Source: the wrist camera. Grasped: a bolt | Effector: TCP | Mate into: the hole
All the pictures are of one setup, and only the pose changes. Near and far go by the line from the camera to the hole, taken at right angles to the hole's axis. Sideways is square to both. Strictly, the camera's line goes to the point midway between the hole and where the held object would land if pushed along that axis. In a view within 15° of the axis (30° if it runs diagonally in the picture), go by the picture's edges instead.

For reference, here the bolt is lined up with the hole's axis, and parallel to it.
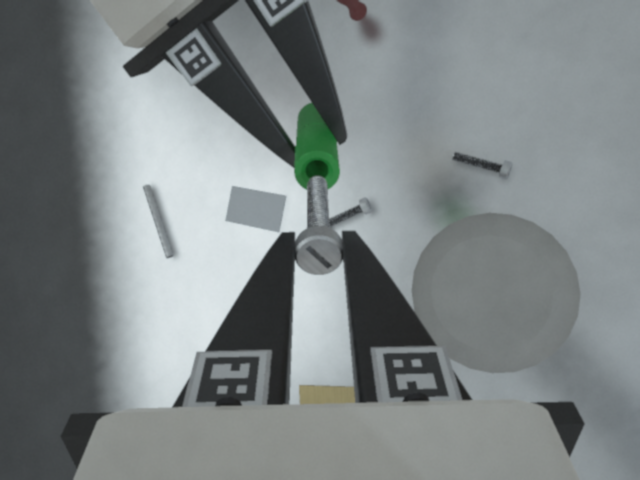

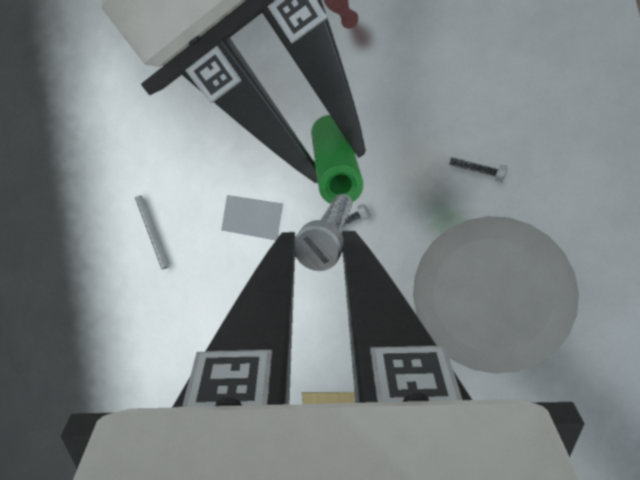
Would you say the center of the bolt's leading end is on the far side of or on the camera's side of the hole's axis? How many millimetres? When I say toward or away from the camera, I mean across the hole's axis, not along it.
1.7 mm to the far side

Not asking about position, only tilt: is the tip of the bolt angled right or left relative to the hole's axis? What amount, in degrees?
13.1° right

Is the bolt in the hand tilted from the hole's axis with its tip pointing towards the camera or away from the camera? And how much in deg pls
15.2° away

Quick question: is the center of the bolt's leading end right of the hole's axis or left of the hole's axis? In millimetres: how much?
0.8 mm left

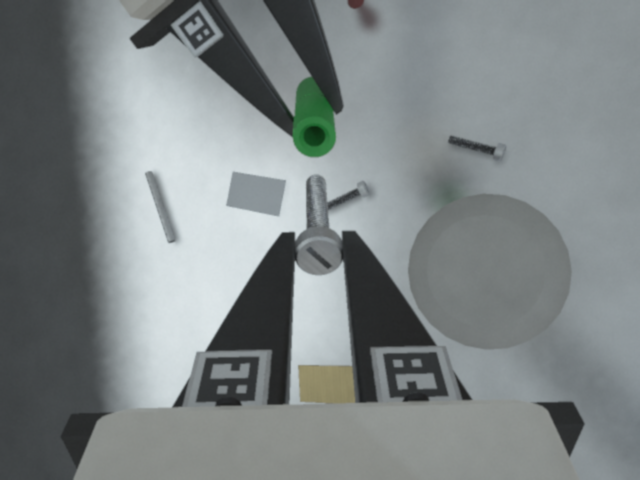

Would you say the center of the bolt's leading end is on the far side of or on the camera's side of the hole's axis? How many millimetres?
6.6 mm to the far side

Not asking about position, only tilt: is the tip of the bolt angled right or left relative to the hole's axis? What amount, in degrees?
0.7° left

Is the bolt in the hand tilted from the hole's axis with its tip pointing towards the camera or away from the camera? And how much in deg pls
1.2° towards

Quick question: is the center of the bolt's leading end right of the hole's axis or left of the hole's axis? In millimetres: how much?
0.3 mm right

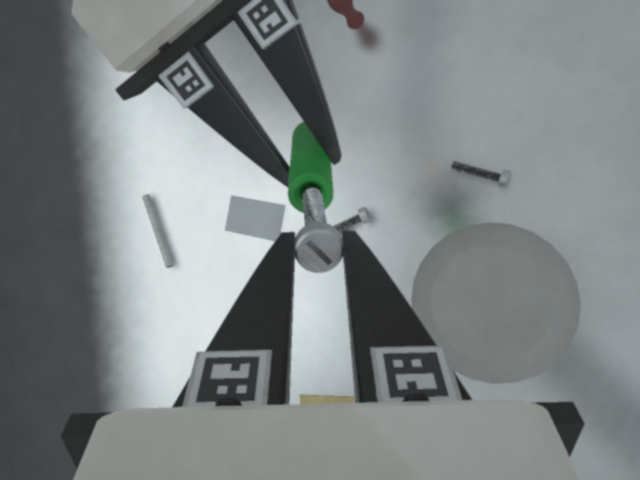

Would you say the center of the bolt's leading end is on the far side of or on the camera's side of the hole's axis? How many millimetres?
1.9 mm to the camera's side

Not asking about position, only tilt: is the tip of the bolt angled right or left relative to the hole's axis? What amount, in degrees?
2.5° left

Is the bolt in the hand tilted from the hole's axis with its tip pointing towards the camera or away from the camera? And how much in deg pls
8.3° away

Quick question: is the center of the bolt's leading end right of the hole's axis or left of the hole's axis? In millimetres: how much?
0.7 mm right

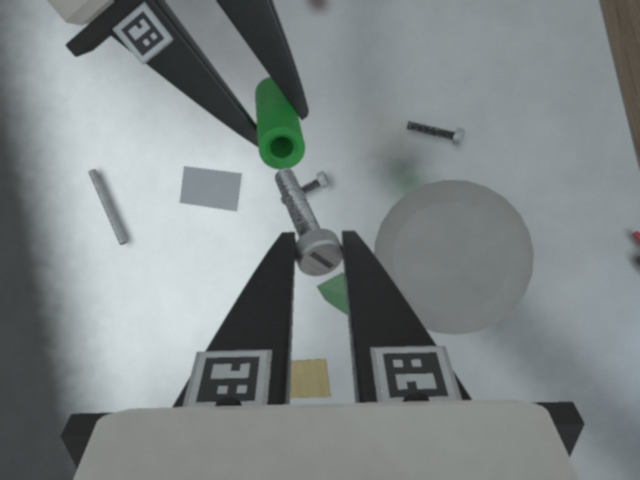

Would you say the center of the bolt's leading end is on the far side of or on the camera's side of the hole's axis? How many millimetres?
3.8 mm to the far side

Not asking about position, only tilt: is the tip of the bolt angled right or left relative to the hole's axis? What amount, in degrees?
9.3° left

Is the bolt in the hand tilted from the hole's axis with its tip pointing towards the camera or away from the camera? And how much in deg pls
5.4° towards

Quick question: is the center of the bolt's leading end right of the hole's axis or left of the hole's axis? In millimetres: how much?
0.6 mm left

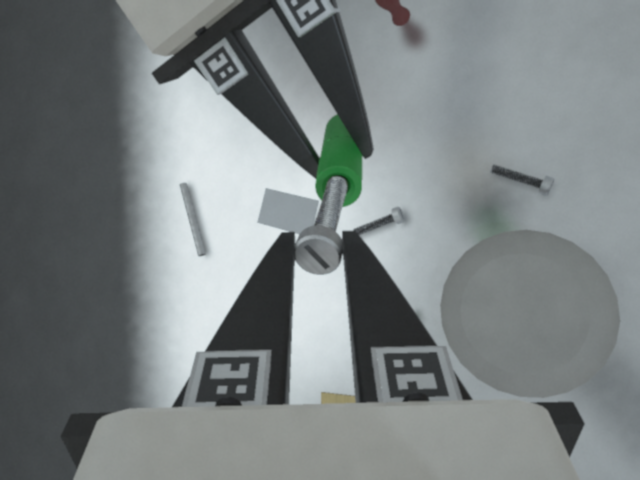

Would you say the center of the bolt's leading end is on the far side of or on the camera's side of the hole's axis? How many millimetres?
2.8 mm to the camera's side

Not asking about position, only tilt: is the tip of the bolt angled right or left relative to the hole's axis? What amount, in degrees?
4.8° right

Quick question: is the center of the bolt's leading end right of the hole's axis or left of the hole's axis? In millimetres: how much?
0.5 mm left

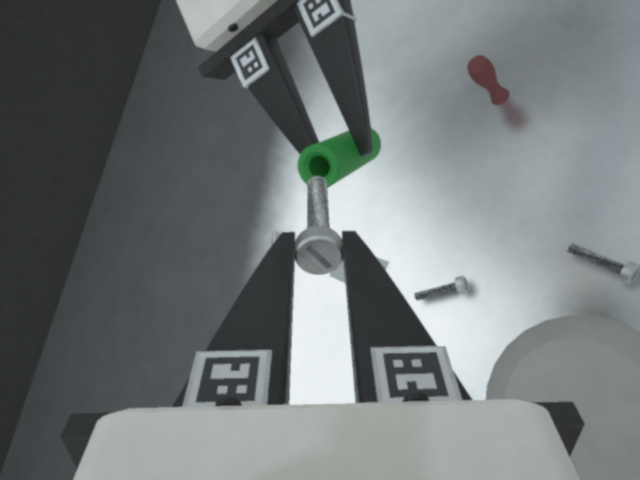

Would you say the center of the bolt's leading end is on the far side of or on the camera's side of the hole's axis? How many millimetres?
2.7 mm to the camera's side

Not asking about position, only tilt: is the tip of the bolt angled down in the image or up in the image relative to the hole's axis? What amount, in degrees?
23.6° up

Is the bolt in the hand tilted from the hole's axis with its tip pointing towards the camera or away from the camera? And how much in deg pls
14.2° away

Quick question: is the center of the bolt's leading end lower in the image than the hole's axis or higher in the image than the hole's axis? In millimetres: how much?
5.9 mm lower

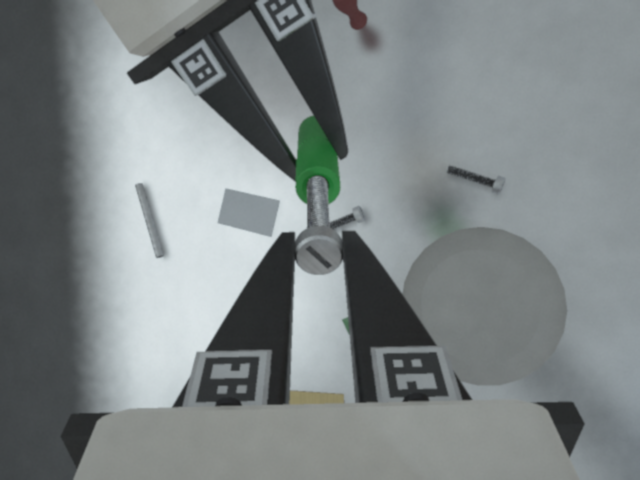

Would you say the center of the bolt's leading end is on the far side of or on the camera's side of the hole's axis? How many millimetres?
5.9 mm to the camera's side

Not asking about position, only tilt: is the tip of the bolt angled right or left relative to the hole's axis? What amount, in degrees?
0.0°

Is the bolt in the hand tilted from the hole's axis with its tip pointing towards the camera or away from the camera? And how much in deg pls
0.0°

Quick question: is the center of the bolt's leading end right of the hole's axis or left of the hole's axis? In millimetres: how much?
0.2 mm left
